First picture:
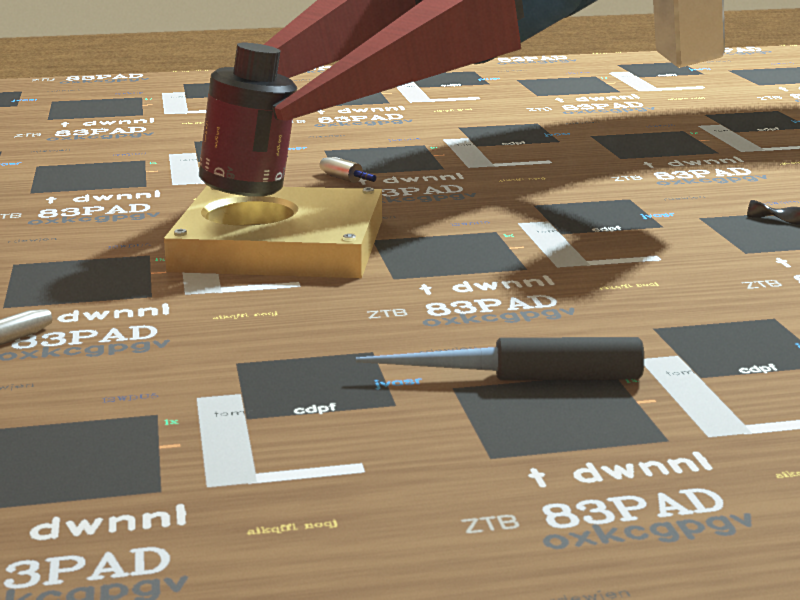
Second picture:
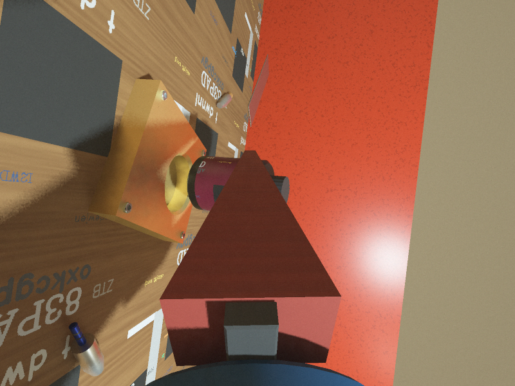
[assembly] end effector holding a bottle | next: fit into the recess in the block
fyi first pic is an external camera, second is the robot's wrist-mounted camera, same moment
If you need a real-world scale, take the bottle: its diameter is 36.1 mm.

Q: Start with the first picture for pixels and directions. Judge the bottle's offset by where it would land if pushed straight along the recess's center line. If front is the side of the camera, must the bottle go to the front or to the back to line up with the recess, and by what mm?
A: To the back, 3 mm.
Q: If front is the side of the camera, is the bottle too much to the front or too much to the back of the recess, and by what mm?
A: Too much to the front, 3 mm.
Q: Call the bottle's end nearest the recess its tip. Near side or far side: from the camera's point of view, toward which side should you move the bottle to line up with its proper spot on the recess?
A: Far side
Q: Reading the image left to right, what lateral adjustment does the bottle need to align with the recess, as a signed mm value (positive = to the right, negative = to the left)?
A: +4 mm
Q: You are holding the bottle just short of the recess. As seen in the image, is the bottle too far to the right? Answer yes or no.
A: No
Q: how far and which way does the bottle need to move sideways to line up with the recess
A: 4 mm right
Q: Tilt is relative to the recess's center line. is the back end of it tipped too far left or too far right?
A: right
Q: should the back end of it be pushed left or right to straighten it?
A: left
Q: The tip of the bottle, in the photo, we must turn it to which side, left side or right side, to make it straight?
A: right
